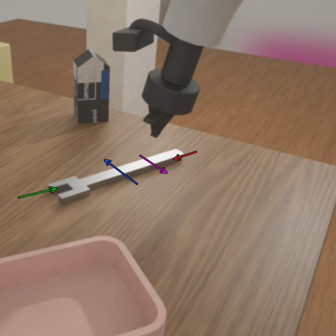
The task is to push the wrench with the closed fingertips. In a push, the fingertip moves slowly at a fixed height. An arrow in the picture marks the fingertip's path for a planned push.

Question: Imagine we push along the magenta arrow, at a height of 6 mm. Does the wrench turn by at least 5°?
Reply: Yes

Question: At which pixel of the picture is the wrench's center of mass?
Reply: (116, 174)

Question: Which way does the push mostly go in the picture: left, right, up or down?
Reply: right

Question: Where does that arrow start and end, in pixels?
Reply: From (140, 155) to (166, 172)
